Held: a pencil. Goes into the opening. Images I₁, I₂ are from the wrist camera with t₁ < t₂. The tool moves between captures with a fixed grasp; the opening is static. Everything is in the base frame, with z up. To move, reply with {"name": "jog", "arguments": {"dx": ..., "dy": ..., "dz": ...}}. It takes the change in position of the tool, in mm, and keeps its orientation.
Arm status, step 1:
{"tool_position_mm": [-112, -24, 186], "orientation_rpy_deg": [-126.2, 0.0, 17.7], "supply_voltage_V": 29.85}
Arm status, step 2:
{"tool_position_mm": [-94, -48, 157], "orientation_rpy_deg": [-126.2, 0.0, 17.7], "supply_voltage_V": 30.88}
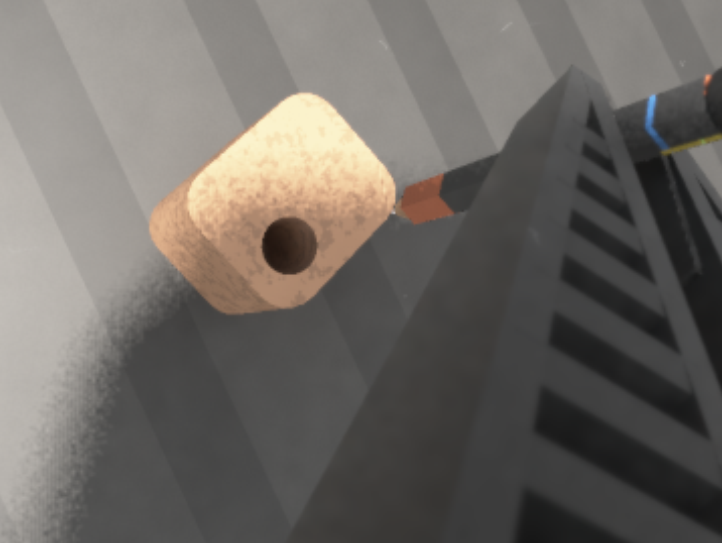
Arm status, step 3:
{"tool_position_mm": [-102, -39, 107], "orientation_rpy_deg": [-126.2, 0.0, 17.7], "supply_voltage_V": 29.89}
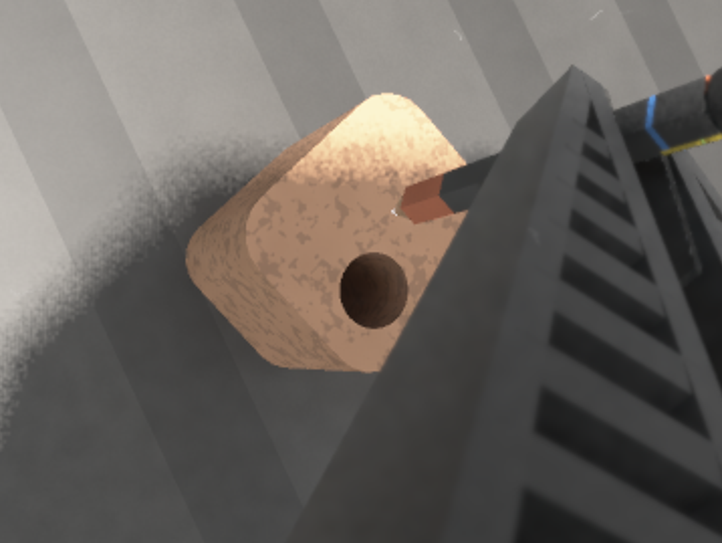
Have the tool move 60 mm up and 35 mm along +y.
{"name": "jog", "arguments": {"dx": 0, "dy": 35, "dz": 60}}
